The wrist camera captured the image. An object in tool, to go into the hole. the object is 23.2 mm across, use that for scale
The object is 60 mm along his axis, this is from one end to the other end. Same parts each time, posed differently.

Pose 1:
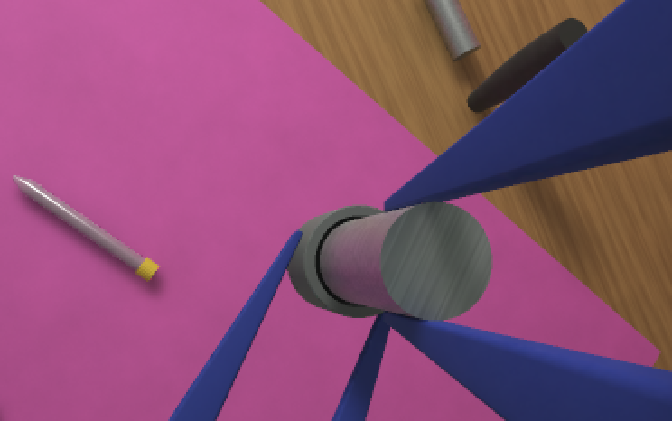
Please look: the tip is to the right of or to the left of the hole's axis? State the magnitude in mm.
0.0 mm
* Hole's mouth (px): (360, 261)

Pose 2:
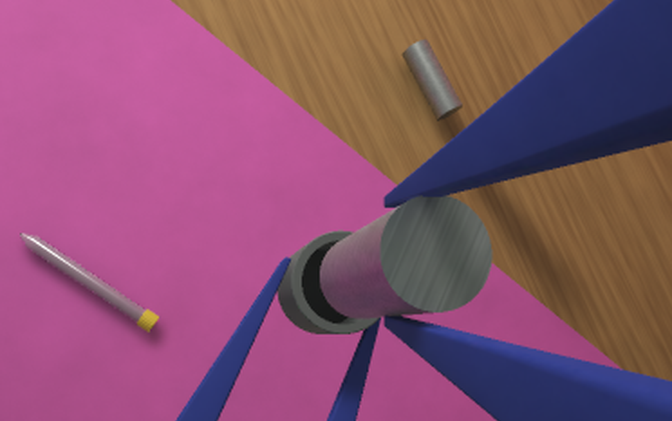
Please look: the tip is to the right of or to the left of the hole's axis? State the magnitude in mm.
Right, 0.7 mm
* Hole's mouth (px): (343, 282)

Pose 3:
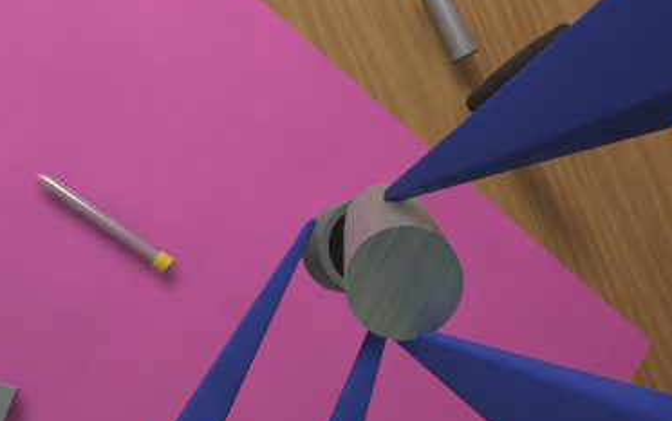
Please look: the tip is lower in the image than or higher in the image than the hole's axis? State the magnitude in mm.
Higher, 5.5 mm
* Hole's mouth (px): (368, 246)

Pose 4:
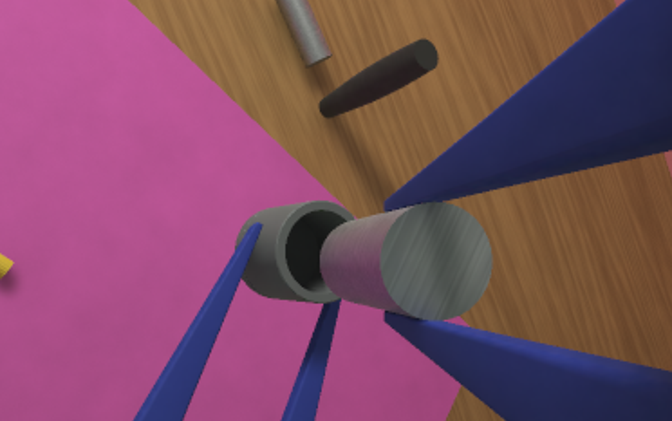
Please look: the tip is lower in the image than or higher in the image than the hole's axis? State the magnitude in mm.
Lower, 3.0 mm
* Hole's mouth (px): (323, 251)

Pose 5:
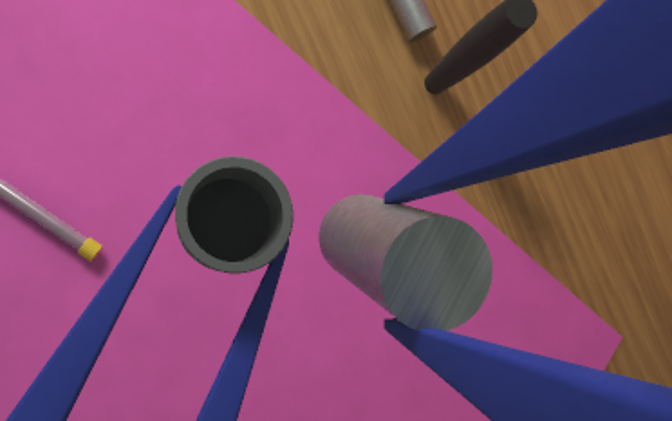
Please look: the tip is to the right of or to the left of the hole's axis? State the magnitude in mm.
Right, 33.9 mm
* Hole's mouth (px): (235, 214)

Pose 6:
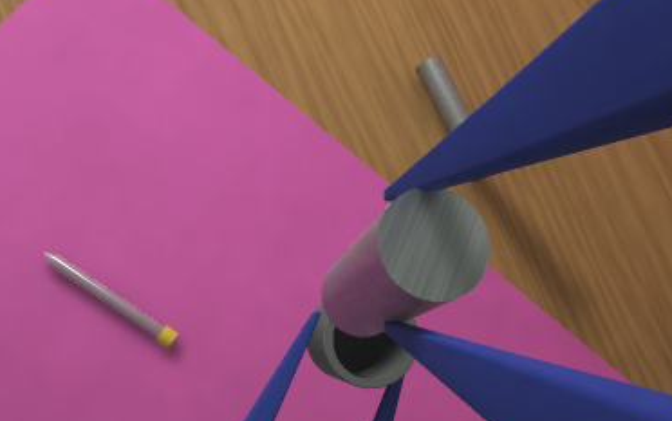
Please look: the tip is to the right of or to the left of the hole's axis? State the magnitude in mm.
Left, 10.3 mm
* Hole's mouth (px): (372, 339)
